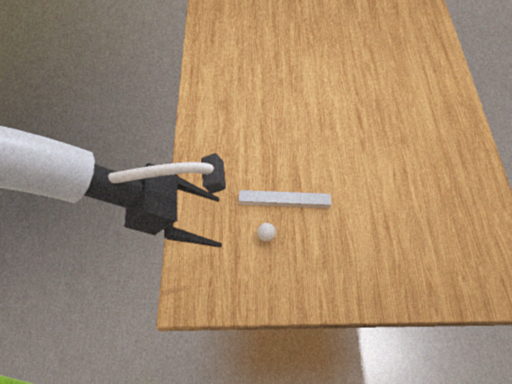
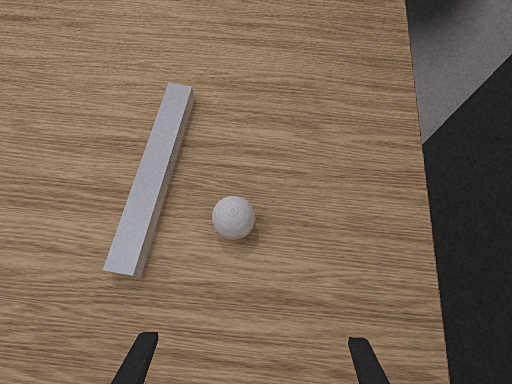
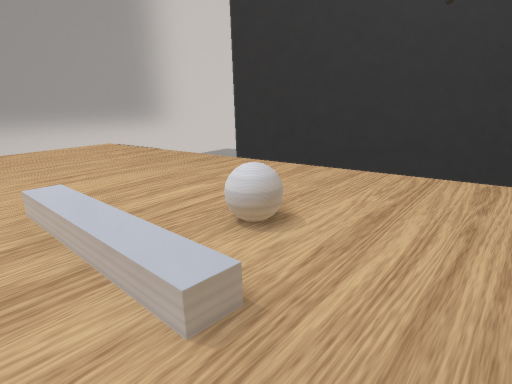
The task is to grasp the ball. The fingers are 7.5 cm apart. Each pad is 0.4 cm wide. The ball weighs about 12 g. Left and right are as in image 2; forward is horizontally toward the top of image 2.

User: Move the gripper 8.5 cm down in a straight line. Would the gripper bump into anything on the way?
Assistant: No.
